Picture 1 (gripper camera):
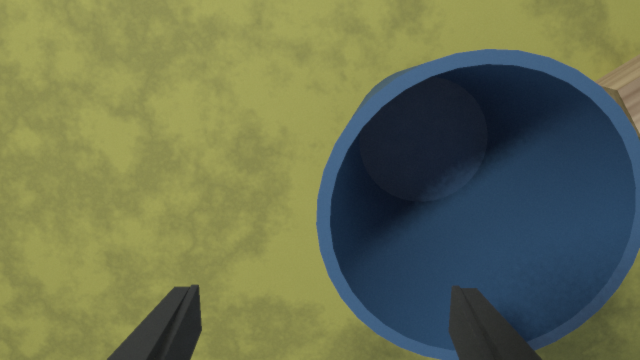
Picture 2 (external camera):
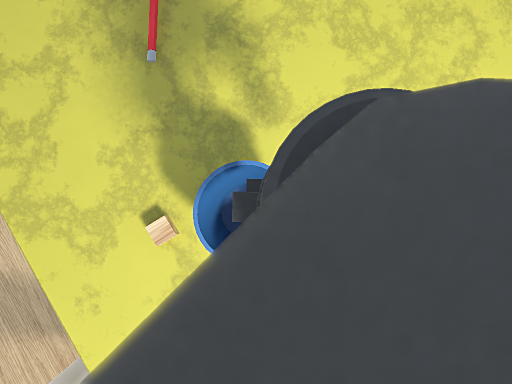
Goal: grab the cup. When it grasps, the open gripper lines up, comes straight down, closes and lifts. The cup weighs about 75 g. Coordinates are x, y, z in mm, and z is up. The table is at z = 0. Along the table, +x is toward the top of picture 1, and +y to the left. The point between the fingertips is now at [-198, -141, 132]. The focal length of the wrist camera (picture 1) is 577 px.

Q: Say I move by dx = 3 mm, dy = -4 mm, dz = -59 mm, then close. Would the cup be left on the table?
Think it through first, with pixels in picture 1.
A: Open fingertips: [255, 197] and [421, 197]
Their height above the table: 72 mm
Way in: clear.
The fingers overlap it by 23 mm from their tips.
Width at the pads: 5 mm
Once gripped, the pads press on it head-on.
Weight: about 75 g
Center of mass: [442, 166], 38 mm horizontally from the middle of where it's gripped
The pads can hold that.
Answer: No.

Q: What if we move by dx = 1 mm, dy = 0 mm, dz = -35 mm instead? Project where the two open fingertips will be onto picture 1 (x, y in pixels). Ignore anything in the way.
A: [229, 237] and [421, 238]

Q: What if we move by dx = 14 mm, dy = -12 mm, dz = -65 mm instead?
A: [285, 157] and [449, 157]
